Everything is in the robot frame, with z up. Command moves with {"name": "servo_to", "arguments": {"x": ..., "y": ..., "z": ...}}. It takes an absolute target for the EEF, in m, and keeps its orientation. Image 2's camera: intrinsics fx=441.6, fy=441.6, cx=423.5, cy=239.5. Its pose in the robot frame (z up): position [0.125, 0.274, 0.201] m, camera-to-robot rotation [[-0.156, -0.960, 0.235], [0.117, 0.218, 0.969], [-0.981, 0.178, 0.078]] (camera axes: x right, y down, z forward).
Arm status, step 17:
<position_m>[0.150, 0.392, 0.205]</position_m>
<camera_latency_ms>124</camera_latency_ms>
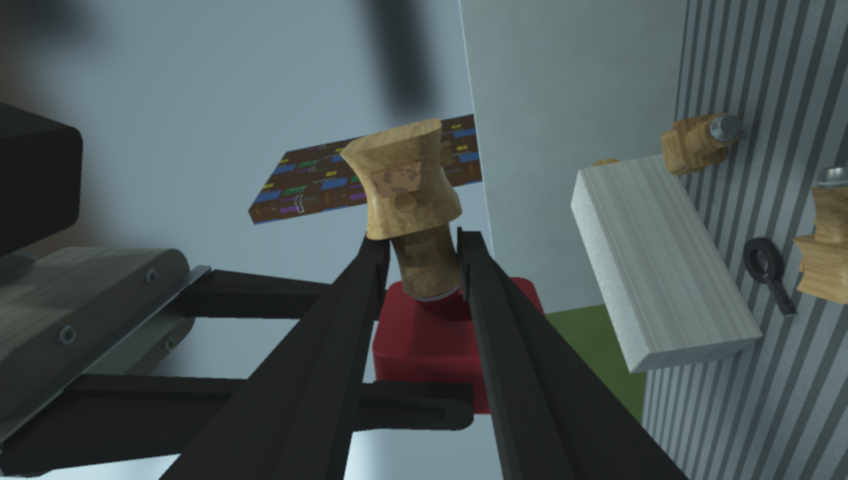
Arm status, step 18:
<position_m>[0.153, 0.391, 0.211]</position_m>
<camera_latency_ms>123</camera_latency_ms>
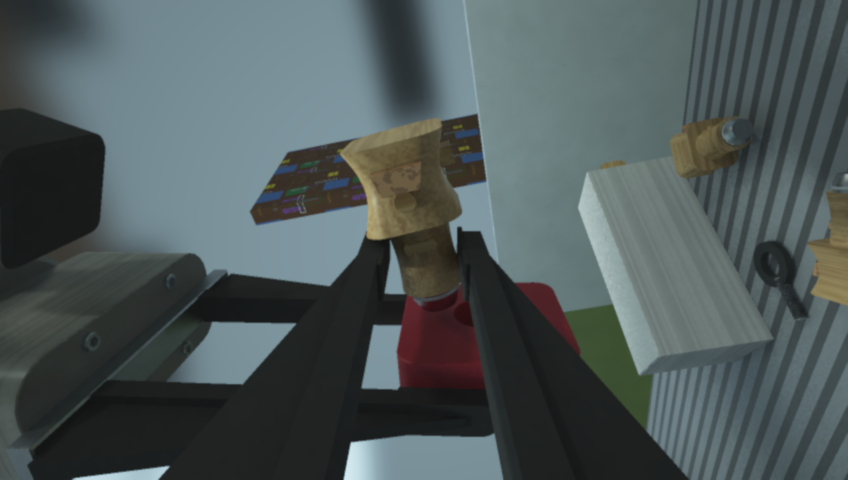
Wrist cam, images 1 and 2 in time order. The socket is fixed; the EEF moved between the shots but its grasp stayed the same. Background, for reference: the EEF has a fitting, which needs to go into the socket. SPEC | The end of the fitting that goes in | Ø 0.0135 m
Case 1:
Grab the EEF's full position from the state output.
[0.153, 0.391, 0.211]
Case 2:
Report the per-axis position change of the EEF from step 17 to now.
[0.003, -0.001, 0.006]
